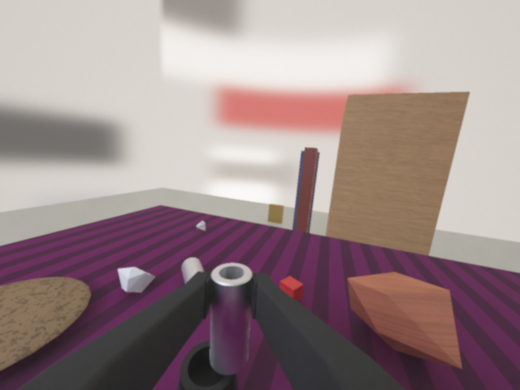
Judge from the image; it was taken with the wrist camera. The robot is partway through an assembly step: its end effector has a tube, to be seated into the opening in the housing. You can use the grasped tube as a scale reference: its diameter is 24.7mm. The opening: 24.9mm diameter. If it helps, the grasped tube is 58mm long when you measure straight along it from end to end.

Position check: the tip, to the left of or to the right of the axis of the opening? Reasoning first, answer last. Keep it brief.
Tip at (229,355), opening at (208,364)
Gap along the axis ≈ 2.4 mm
Pushed straight in, it lands at (229,358)
Its miss has a component of 20.2 px to the right
Scale that way ≈ 1.6 px/mm
Offset = 20.2 / 1.6 = 12.6 mm
Answer: right
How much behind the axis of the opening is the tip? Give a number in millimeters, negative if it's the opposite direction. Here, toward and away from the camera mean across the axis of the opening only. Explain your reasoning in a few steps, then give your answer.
Tip at (229,355), opening at (208,364)
Gap along the axis ≈ 2.4 mm
Pushed straight in, it lands at (229,358)
Its miss has a component of 4.6 px away from the viewer
Scale that way ≈ 1.58 px/mm
Offset = 4.6 / 1.58 = 2.9 mm
Answer: 2.9
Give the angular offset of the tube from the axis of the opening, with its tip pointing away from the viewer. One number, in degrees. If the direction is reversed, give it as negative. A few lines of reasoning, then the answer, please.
If it were straight, the tube would be seen about 40° from end-on
It's seen about 43° from end-on
Its rear end leans 43 - 40 = 3° away from the viewer, so its tip points toward the viewer
Answer: -3
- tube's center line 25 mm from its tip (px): (230,320)
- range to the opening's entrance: 16.7 cm
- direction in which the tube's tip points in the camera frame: [-0.05, 0.99, 0.15]
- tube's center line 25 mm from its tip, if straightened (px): (231,321)
